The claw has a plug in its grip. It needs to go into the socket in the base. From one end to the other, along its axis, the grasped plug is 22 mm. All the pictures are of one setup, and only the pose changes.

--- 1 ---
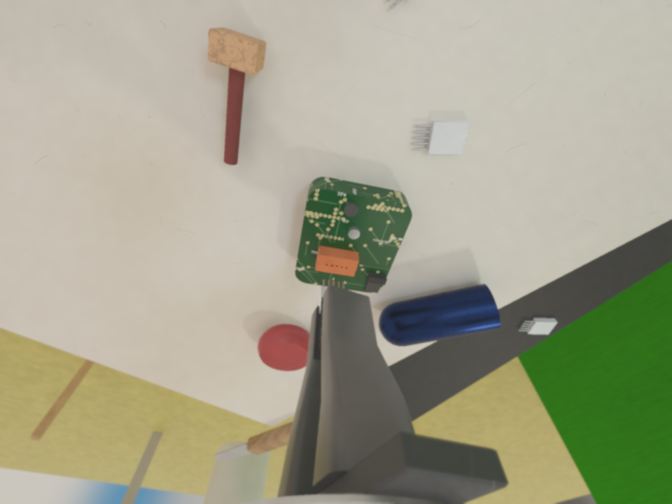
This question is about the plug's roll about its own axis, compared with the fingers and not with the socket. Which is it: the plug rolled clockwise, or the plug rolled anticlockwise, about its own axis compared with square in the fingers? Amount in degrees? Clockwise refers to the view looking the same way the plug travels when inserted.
11 degrees anticlockwise
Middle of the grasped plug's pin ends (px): (333, 281)
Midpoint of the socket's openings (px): (336, 266)

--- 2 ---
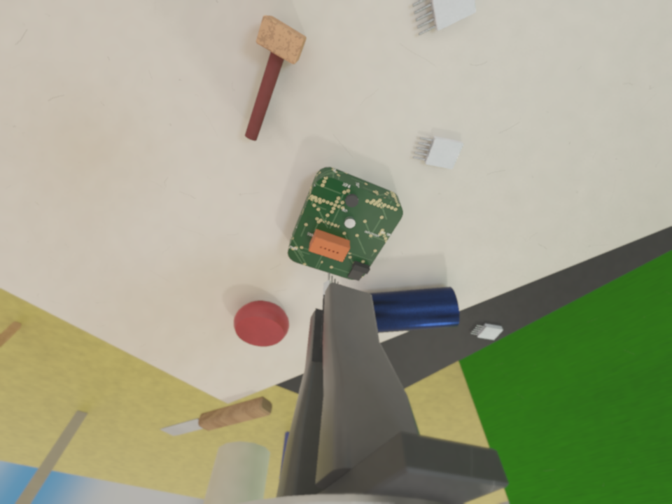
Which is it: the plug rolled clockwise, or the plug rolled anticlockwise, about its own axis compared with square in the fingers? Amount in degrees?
31 degrees clockwise
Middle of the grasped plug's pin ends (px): (335, 279)
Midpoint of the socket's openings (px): (329, 250)

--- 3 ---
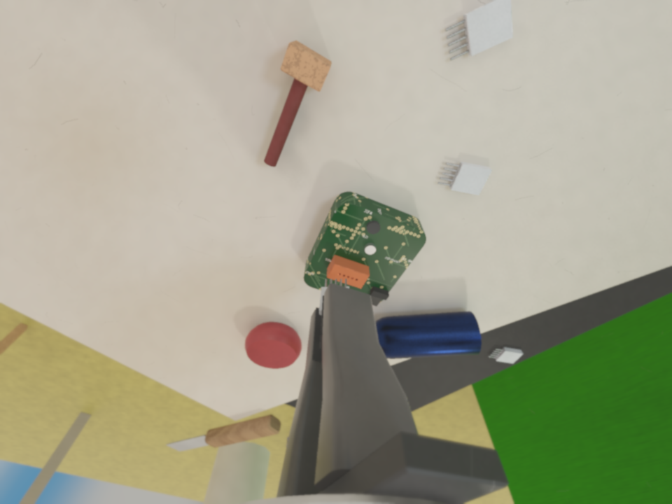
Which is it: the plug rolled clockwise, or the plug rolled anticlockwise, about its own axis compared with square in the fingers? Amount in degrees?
26 degrees anticlockwise
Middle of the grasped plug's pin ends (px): (336, 279)
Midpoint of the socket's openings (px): (348, 277)

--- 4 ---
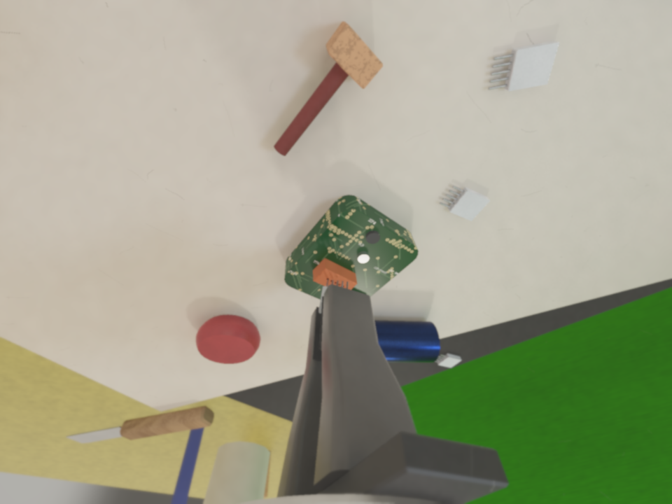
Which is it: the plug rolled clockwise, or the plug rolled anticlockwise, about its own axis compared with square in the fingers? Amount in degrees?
18 degrees anticlockwise
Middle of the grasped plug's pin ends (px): (337, 281)
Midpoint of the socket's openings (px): (335, 282)

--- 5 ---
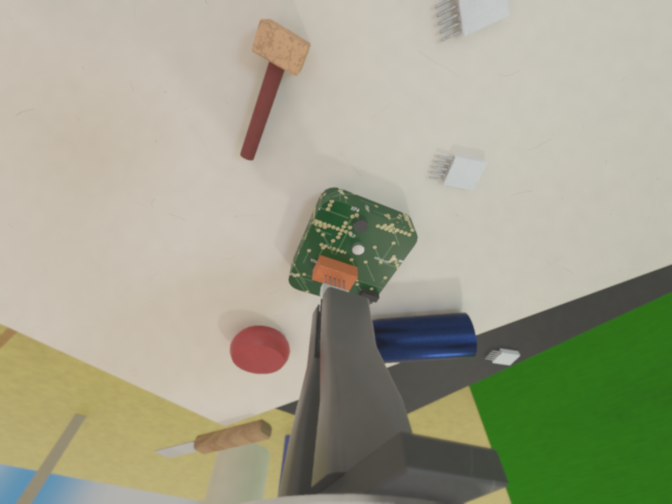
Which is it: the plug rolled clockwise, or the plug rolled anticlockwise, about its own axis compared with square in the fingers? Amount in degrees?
0 degrees
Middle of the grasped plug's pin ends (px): (334, 279)
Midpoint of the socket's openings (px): (334, 278)
